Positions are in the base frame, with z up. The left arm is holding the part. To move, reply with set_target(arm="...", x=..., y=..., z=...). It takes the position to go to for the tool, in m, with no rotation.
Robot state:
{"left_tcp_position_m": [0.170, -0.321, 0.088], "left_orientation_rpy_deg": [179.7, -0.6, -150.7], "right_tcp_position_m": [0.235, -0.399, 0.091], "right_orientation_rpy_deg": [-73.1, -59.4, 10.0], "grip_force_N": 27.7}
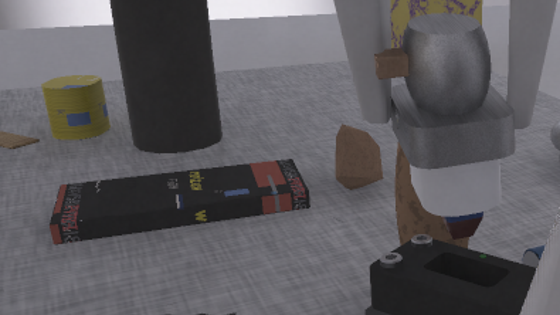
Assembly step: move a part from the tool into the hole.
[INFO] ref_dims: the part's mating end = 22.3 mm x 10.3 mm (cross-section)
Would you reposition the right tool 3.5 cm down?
set_target(arm="right", x=0.235, y=-0.399, z=0.056)
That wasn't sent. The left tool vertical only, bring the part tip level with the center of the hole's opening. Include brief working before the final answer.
Now at [0.170, -0.321, 0.088]
Move by [0.000, 0.000, -0.015]
x: 0.170 + 0.000 = 0.170
y: -0.321 + 0.000 = -0.321
z: 0.088 - 0.015 = 0.073
Answer: set_target(arm="left", x=0.170, y=-0.321, z=0.073)
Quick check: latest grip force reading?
27.7 N
